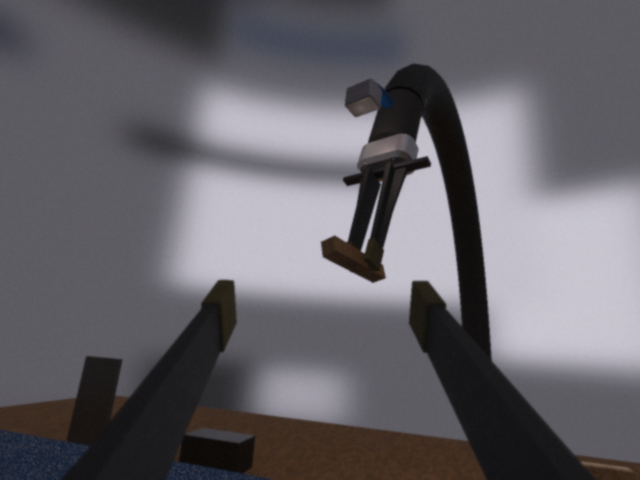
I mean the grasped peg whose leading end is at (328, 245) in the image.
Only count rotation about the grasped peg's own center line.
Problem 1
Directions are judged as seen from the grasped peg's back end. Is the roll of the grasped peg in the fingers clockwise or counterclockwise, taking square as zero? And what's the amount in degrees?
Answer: clockwise, 16°
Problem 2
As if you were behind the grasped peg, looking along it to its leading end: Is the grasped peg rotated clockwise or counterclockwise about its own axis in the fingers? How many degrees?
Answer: clockwise, 16°
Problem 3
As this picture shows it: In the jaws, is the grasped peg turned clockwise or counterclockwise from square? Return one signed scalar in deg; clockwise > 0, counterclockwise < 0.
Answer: -16
